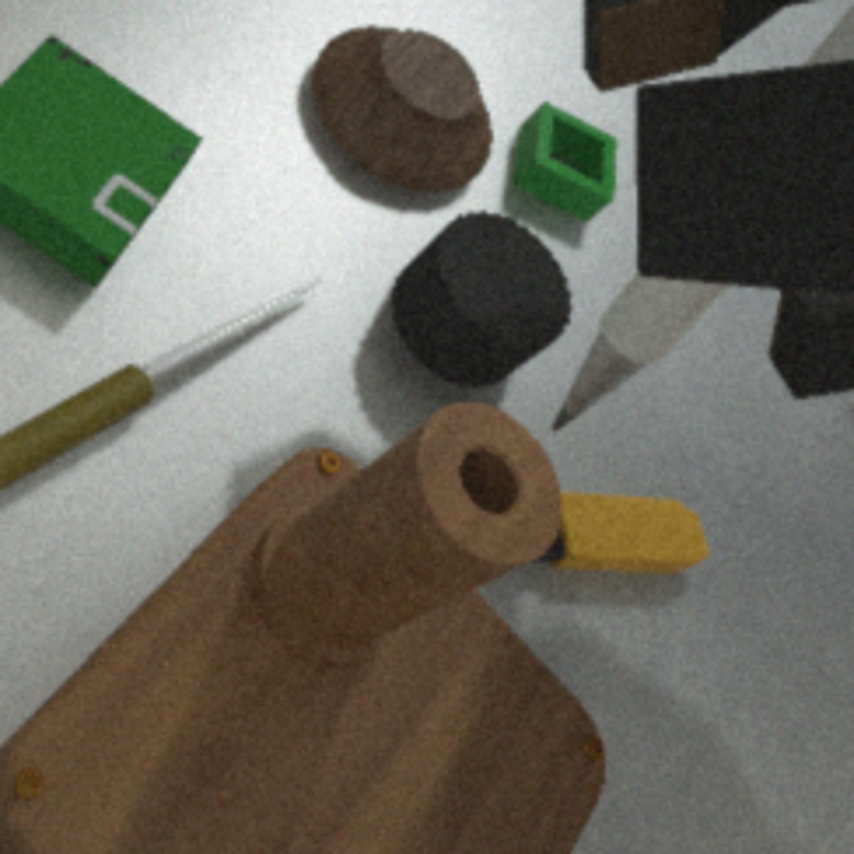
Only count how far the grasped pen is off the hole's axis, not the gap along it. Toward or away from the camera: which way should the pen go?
Toward the camera
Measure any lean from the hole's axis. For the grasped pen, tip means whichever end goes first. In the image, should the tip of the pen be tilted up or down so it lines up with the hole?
up
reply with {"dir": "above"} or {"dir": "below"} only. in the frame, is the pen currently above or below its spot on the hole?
{"dir": "above"}
